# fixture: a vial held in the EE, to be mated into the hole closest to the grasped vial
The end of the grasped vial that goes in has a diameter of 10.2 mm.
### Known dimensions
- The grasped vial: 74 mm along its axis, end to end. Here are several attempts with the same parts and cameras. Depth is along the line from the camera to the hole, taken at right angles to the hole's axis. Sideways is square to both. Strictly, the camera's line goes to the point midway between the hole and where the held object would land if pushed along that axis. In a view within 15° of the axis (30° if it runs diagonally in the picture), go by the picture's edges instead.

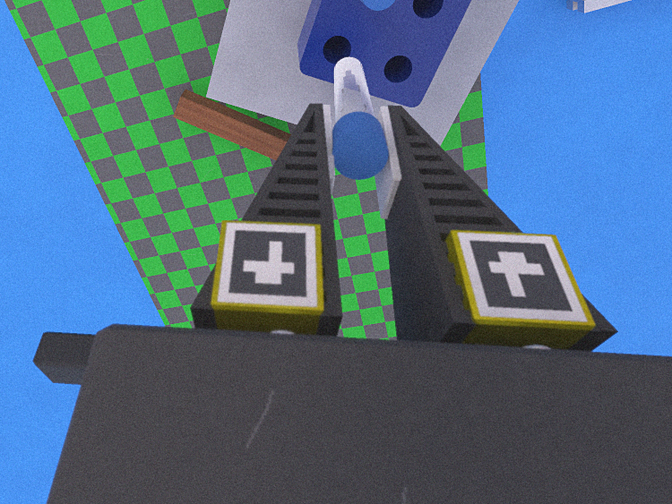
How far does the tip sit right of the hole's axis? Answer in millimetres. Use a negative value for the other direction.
-1

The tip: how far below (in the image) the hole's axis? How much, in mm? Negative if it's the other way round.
-2
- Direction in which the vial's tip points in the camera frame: [0.15, -0.48, 0.86]

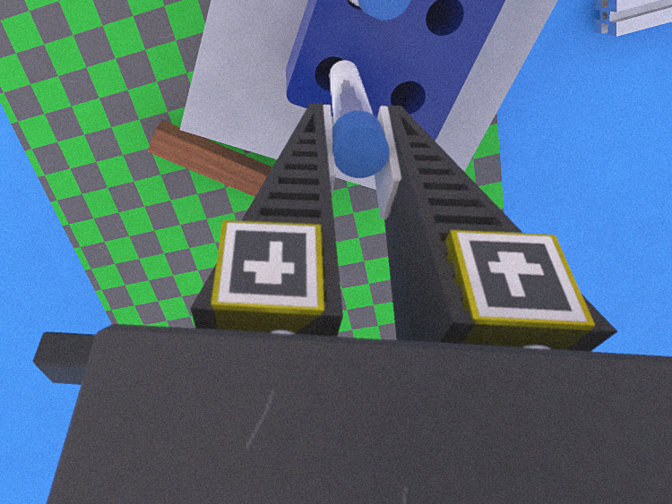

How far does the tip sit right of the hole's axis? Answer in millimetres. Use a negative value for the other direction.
4

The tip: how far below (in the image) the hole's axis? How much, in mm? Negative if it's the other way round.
0
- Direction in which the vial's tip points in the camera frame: [0.13, -0.46, 0.88]

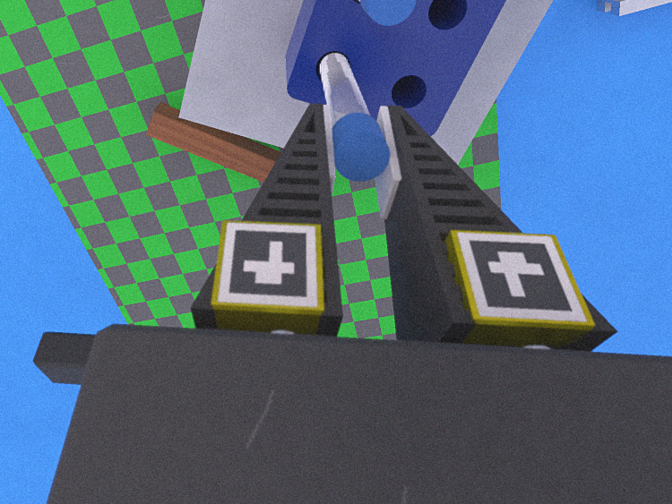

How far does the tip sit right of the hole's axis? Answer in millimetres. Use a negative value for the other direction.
0

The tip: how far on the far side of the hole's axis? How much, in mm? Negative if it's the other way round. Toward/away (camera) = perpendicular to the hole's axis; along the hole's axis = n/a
-1
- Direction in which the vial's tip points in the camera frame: [0.08, -0.51, 0.86]
